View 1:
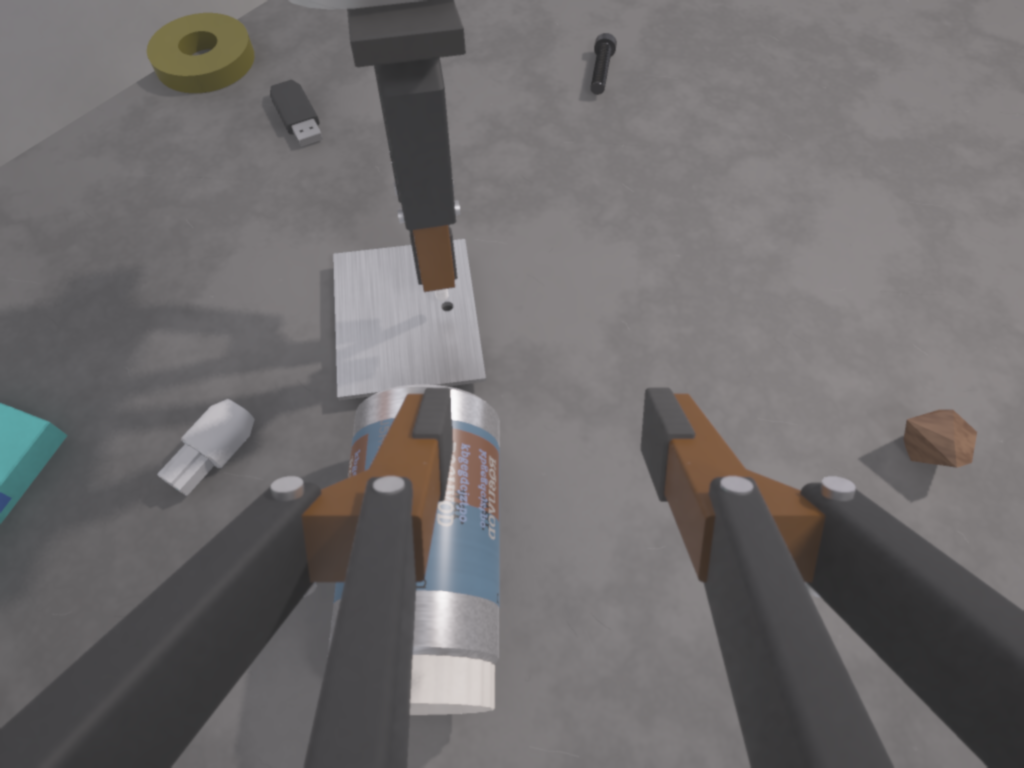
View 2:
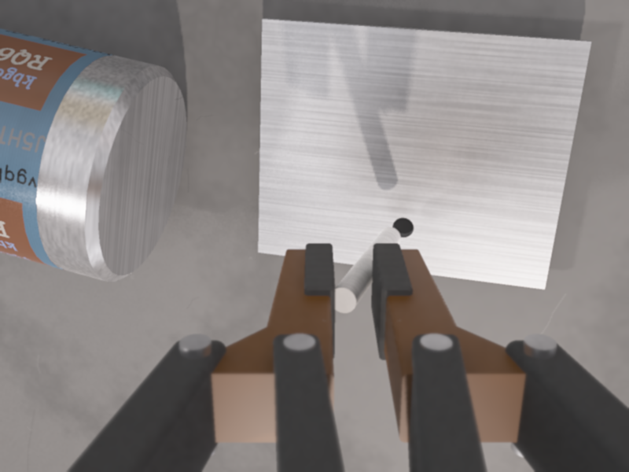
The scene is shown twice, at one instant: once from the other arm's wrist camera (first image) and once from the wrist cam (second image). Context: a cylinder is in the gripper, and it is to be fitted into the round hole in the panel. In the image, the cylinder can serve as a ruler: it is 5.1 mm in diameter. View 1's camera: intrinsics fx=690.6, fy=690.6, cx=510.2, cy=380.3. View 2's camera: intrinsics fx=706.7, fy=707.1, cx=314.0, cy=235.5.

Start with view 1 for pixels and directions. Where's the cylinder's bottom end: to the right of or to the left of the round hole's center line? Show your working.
Tip at [442, 295], round hole at [447, 306]
Gap along the axis ≈ 11.2 mm
Pushed straight in, it lands at [444, 311]
Its miss has a component of 3.6 px to the left
Scale that way ≈ 2.34 px/mm
Offset = 3.6 / 2.34 = 1.5 mm
So: left

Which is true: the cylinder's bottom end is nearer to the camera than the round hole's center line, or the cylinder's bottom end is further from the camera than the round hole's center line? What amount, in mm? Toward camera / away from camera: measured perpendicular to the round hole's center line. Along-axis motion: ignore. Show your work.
View 1: tip at [442, 295], round hole at [447, 306]
View 2: tip at [389, 237], round hole at [403, 227]
Let g be the gap along the axis, d the offset away from view 1's camera, and s the offset to the right in view 1
s ≈ -1.5 mm
In view 1 it looks 4.7 mm out along the axis: 0.58 g + 0.81 d = 4.7
In view 2 it looks -2.4 mm across the axis (right is positive): 0.99 d + 0.16 s = -2.4
Solving: g = 11.2 mm, d = -2.2 mm
So: 2.2 mm nearer
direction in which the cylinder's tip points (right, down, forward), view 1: [0.02, 0.37, 0.93]
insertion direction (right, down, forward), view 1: [0.00, 0.49, 0.87]
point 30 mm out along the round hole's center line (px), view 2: [390, 277]
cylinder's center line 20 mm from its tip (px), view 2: [368, 266]
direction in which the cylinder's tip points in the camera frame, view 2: [0.33, -0.31, 0.89]
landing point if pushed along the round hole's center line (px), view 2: [394, 221]
